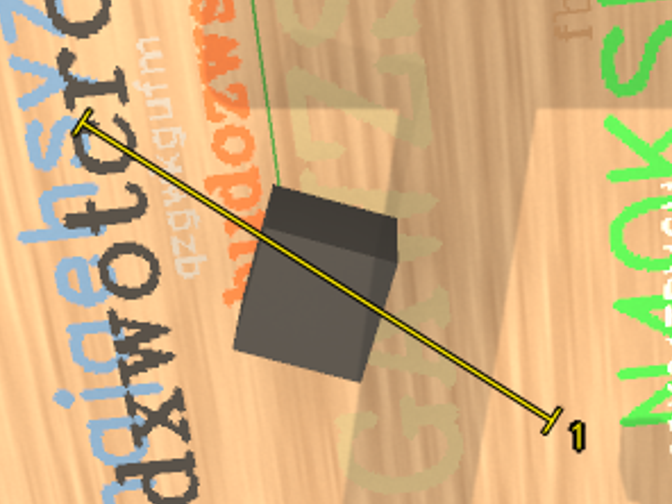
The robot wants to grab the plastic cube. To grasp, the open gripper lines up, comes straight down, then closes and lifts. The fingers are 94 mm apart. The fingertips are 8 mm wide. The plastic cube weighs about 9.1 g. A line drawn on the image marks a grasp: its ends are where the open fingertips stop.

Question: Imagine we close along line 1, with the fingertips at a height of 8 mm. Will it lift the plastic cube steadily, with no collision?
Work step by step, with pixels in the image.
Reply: Open fingertips: (82, 122) and (552, 420)
Way in: clear.
The fingers overlap it by 13 mm from their tips.
Width at the pads: 24 mm
Once gripped, the pads press on it about 15° from head-on.
Weight: about 9.1 g
Center of mass: (316, 282), 1 mm horizontally from the middle of where it's gripped
The pads can hold that.
Answer: Yes
